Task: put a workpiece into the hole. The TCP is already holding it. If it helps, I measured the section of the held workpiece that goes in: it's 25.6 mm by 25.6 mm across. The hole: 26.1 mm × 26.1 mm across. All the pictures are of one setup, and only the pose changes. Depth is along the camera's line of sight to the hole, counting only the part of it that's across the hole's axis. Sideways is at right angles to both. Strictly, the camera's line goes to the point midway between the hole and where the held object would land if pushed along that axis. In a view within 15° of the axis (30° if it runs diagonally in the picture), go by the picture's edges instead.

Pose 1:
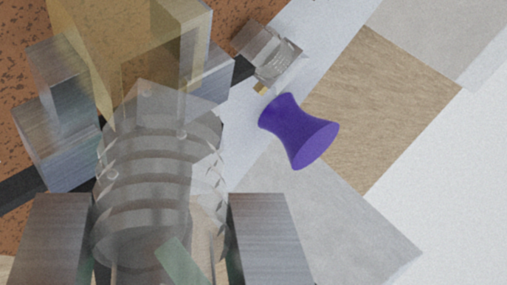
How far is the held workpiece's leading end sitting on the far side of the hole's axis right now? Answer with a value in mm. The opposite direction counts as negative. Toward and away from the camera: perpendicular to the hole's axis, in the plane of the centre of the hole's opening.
1.3

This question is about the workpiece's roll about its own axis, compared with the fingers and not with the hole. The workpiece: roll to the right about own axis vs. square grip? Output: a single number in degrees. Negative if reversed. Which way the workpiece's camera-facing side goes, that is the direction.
27

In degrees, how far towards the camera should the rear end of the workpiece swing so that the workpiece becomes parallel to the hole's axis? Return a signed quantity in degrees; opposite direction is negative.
-17

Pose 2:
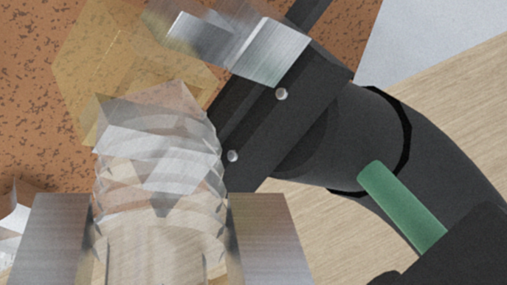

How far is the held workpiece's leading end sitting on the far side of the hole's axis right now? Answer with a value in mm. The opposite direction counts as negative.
-6.4

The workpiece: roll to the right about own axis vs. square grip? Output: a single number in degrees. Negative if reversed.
-26

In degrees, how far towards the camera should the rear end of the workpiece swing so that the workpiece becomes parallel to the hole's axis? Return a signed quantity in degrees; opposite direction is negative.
0

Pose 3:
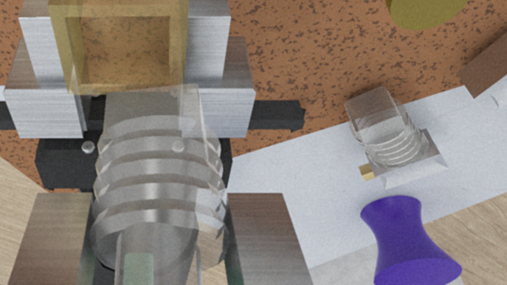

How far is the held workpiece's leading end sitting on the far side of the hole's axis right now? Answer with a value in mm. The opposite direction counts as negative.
20.0

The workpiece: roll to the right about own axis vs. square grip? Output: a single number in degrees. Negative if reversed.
-9

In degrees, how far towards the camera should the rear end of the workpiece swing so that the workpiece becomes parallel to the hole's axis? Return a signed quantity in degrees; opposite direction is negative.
0

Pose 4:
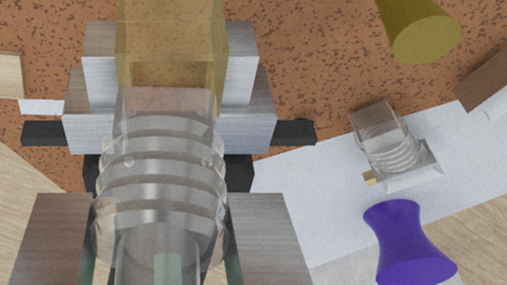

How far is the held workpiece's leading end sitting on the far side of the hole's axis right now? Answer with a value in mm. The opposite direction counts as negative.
-6.4

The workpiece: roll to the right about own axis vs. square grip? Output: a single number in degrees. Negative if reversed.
0

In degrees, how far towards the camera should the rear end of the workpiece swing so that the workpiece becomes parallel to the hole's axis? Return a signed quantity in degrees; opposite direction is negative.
0

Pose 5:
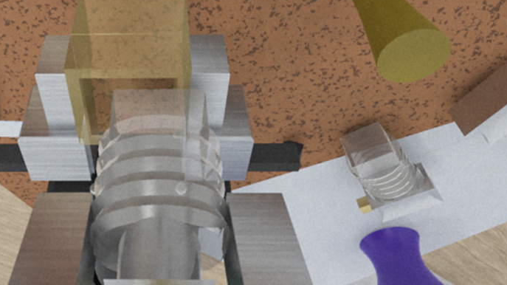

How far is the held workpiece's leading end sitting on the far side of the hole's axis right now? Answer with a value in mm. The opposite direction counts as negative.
2.5

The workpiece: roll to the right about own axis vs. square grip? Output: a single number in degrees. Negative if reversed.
0

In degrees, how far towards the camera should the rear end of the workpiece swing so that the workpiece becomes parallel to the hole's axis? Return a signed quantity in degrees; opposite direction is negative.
0

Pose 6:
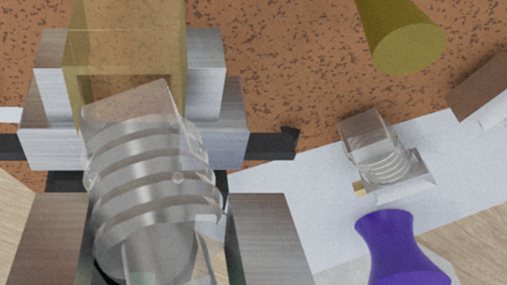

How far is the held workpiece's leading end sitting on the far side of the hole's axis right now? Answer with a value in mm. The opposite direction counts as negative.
0.8

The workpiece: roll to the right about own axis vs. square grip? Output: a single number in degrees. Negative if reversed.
-15

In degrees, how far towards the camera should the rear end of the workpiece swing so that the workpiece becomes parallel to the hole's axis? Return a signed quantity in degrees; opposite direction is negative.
-1

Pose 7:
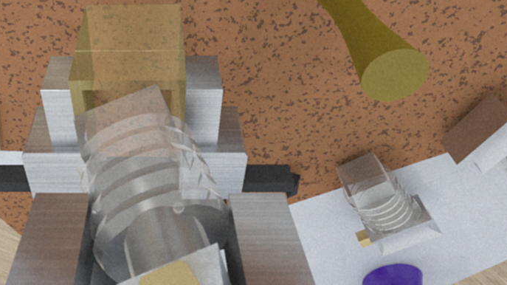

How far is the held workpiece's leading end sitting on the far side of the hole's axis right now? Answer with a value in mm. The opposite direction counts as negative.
-2.8

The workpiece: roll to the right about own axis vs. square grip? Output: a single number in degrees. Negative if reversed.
-14

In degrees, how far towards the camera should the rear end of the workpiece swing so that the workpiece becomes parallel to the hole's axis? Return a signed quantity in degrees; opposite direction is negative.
-2

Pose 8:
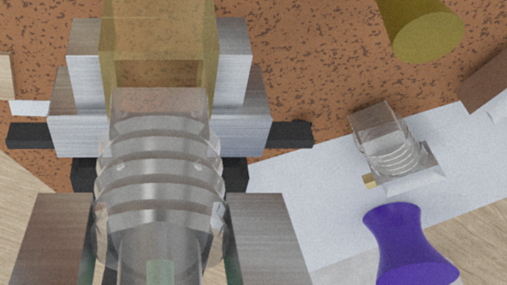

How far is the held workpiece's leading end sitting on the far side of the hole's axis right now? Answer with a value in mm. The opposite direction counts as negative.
0.0

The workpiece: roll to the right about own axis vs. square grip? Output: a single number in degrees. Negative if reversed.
0

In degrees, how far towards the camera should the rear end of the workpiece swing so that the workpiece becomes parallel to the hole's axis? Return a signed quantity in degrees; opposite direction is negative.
0
